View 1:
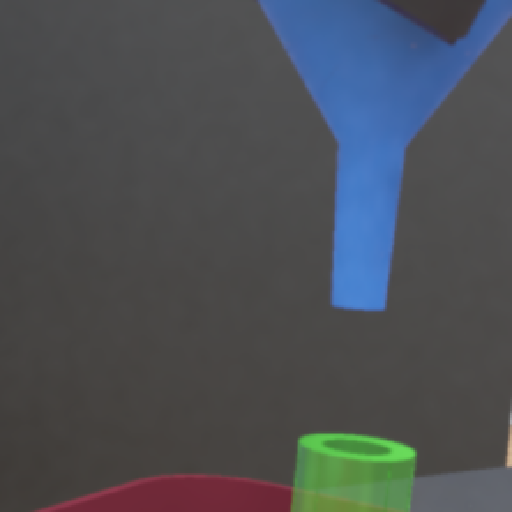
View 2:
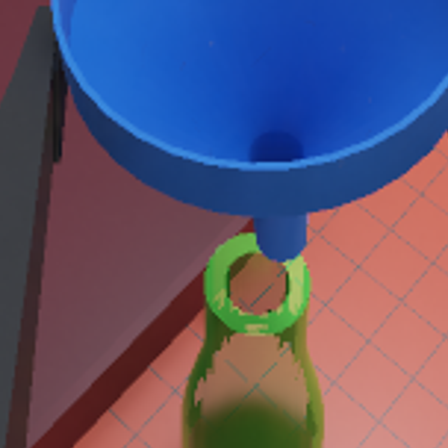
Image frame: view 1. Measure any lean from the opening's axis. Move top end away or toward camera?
toward

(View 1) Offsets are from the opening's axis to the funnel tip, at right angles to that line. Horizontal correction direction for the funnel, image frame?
right

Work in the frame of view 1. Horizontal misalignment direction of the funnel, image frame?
left

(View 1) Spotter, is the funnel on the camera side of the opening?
Yes

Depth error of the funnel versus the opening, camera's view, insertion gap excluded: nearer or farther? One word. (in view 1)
nearer

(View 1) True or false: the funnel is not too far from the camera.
True
